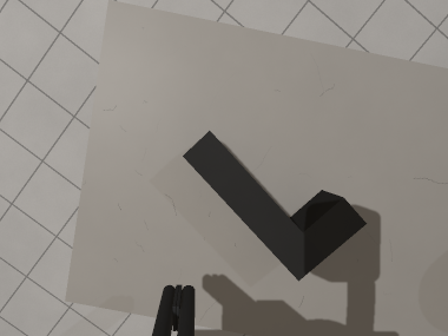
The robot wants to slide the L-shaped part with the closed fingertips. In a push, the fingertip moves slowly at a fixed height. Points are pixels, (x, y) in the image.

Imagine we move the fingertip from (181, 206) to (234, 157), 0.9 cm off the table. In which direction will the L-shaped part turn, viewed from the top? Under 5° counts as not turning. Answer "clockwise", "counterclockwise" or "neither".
clockwise
